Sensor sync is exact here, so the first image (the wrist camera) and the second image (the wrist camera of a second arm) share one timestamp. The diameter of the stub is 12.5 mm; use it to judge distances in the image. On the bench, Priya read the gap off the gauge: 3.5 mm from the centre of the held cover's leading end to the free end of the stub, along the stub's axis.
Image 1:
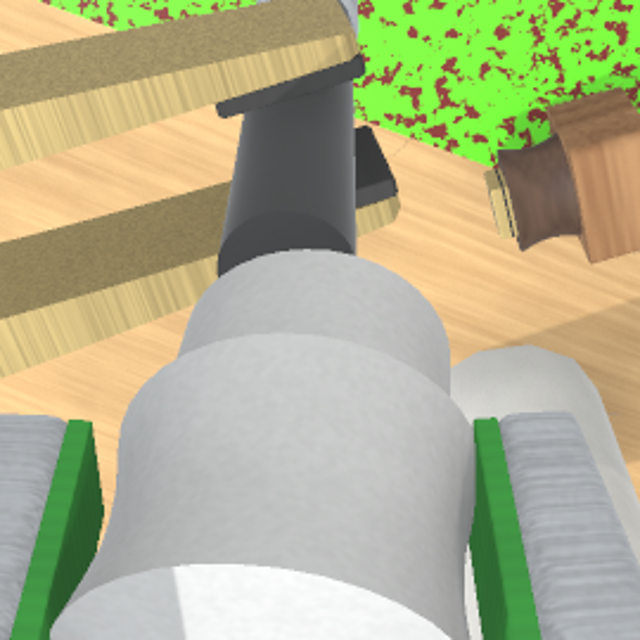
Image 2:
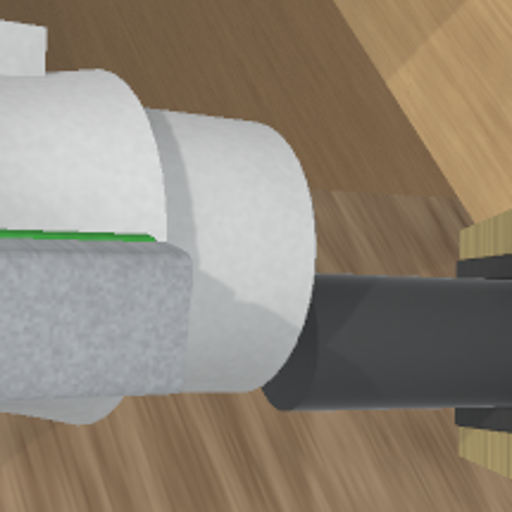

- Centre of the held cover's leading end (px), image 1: (316, 357)
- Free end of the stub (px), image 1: (286, 270)
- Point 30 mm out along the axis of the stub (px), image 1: (266, 509)
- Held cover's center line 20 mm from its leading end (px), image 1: (291, 519)
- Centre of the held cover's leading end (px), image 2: (244, 257)
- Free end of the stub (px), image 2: (284, 341)
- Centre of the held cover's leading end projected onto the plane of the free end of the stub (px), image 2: (280, 259)
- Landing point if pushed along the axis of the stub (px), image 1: (317, 333)
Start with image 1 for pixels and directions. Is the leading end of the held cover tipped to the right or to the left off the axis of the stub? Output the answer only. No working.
Right
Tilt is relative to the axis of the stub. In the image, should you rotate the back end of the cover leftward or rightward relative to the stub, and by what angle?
Rightward, 4°
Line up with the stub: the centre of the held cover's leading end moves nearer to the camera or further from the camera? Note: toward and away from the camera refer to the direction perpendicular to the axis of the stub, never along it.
Nearer
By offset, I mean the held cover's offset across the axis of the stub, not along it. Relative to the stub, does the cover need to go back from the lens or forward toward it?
Forward toward the lens, 6.8 mm.
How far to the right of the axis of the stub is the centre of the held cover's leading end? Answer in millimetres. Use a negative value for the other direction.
3.1
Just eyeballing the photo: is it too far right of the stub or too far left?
It's too far right.
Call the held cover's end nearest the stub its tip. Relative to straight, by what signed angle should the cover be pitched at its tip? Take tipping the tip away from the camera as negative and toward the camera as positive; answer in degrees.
-2°
